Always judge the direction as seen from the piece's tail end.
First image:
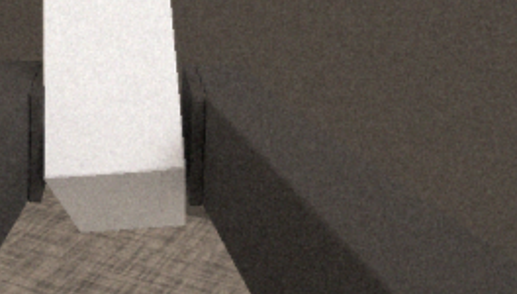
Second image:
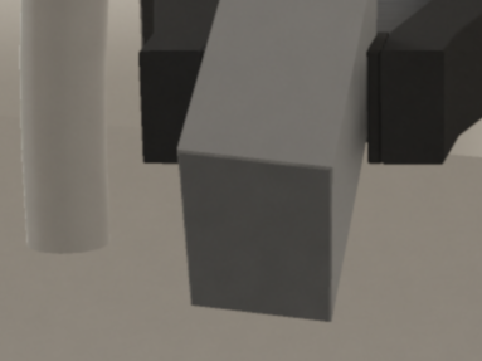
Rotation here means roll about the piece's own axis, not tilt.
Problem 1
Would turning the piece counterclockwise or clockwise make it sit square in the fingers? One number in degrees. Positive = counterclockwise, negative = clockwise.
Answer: -4.1
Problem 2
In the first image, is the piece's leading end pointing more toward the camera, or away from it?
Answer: away
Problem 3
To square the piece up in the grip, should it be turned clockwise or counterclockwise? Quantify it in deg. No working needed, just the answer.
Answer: clockwise, 4.1 degrees
